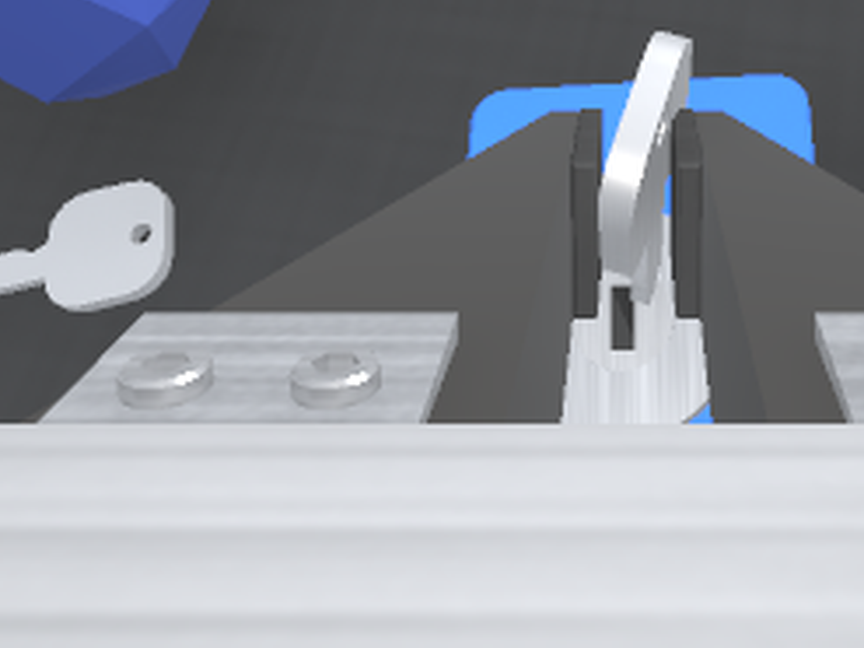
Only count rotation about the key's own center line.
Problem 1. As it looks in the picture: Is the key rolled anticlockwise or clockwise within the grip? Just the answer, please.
clockwise
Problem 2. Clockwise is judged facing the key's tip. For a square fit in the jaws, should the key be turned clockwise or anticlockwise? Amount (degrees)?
clockwise, 17 degrees
